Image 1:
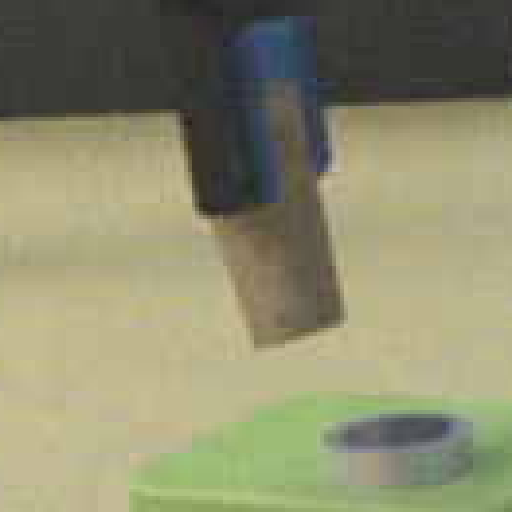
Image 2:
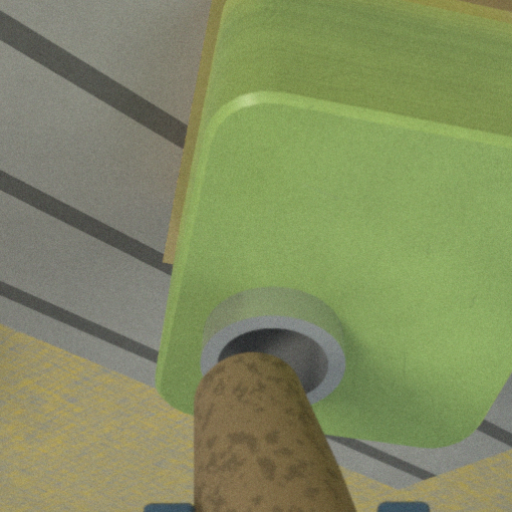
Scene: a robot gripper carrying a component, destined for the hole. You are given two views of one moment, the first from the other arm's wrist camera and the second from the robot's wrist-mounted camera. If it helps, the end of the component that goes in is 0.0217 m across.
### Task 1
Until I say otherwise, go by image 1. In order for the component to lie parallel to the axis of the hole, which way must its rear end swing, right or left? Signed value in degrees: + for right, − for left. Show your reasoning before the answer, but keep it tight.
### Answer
Tip at [300, 335]
20 mm back along its center line: [272, 234]
If it were straight, that would be at [291, 230]
The difference has a component of 19.4 px left
At about 5.25 px/mm, that's 19.4 / 5.25 = 3.7 mm
Its rear end leans asin(3.7 / 20) = 11° that way, so its tip points right
=> 11
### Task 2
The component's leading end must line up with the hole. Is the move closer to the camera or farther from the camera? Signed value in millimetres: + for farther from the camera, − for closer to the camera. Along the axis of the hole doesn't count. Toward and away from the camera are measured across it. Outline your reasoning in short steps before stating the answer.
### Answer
Image 1: tip at [300, 335], hole at [396, 431]
Image 2: tip at [248, 398], hole at [272, 366]
Let g be the gap along the axis, d the offset away from image 1's camera, and s the offset to the right in image 1
s ≈ -17.1 mm
In image 1 it looks 20.2 mm out along the axis: 0.96 g + 0.26 d + 0.01 s = 20.2
In image 2 it looks -4.1 mm across the axis (right is positive): 0.95 d + 0.32 s = -4.1
Solving: g = 20.8 mm, d = 1.4 mm
=> -1.4
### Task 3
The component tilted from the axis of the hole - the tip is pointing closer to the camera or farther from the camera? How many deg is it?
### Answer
Closer, 15 deg
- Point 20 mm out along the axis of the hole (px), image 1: [389, 330]
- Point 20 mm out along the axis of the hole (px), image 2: [271, 454]
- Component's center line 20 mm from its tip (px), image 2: [267, 485]
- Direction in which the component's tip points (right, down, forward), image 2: [-0.18, -0.34, 0.92]
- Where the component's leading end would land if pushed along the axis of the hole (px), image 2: [252, 308]
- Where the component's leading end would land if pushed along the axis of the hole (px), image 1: [310, 438]
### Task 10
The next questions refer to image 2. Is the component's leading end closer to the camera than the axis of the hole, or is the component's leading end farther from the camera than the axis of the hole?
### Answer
Closer
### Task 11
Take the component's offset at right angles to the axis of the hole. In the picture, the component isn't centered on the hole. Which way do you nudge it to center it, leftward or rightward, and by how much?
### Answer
Rightward, 4.4 mm
